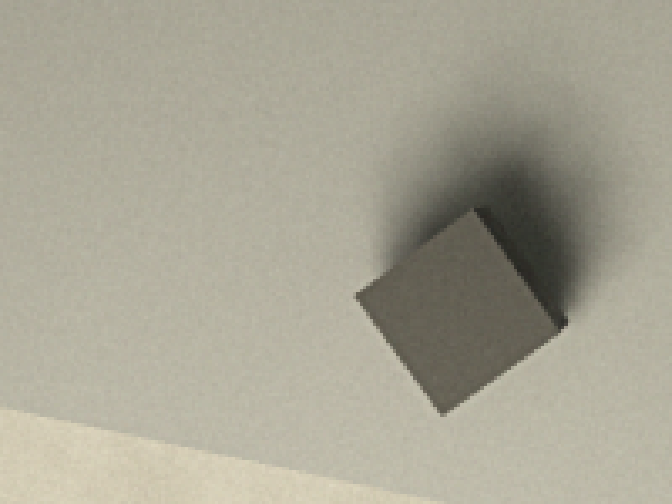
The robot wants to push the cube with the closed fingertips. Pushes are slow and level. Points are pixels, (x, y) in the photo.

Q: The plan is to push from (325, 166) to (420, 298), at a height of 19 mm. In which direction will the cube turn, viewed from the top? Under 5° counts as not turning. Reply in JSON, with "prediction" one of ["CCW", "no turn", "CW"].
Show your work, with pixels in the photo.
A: In the photo, it goes mostly down.
The center of mass is at (465, 309). Projected to the push's height, it's at (460, 312).
The push's line passes left of the center of mass.
Pushing down, left of the center of mass, turns it counterclockwise.
Answer: {"prediction": "CCW"}
